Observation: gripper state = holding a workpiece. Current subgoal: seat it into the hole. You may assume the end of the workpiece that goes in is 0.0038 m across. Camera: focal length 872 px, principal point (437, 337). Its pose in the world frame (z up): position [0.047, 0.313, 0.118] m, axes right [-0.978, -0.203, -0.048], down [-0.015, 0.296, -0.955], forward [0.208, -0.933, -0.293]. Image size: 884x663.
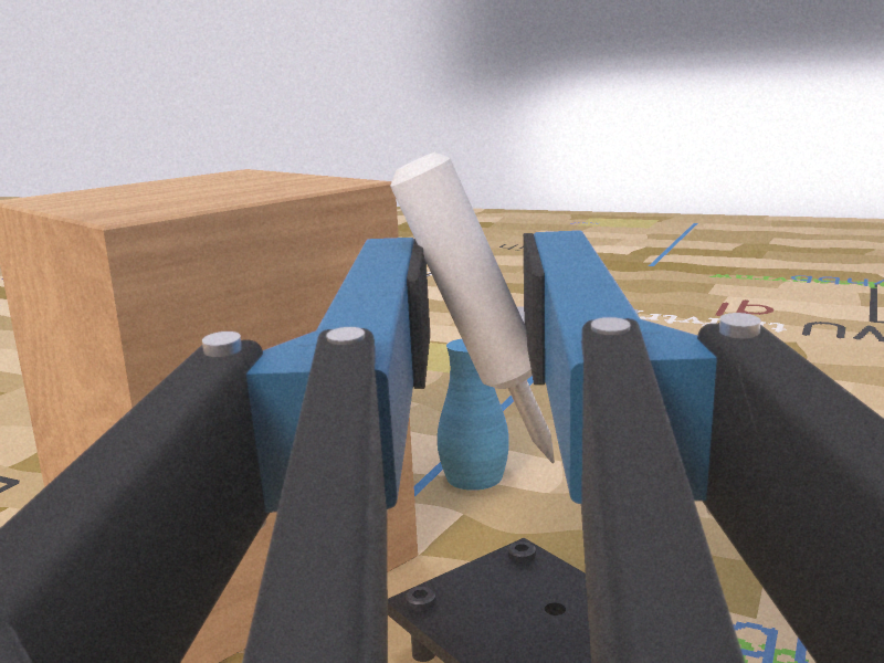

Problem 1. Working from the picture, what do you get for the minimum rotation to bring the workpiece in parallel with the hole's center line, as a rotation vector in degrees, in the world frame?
[3, -22, 0]
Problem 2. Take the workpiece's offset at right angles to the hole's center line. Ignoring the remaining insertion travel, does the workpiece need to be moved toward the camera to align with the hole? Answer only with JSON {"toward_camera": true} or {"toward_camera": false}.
{"toward_camera": false}
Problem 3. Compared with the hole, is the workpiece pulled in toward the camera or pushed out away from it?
Pulled in
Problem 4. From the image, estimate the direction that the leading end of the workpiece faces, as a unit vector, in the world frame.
[-0.37, -0.04, -0.93]
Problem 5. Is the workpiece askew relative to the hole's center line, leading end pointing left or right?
right
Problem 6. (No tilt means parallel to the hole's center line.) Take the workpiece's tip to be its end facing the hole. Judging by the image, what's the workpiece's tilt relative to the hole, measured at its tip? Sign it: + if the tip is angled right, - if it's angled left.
22°
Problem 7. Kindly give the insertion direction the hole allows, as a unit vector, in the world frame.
[0.00, 0.00, -1.00]
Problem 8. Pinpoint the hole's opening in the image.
(555, 609)
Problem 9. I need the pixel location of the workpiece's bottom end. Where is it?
(553, 462)
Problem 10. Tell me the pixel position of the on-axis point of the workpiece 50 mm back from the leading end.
(442, 221)
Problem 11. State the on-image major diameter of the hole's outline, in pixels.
21 px
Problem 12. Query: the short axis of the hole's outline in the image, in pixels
12 px
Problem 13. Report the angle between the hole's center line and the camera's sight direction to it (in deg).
56°
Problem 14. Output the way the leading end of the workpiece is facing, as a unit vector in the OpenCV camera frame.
[0.42, 0.88, 0.23]
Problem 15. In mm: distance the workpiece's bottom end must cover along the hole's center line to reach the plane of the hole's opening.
33.3 mm
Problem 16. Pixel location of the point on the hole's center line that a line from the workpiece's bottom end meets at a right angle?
(553, 458)
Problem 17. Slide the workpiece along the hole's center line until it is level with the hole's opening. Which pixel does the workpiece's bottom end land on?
(554, 614)
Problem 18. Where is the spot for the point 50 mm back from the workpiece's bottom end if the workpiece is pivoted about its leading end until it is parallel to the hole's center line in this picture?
(550, 196)
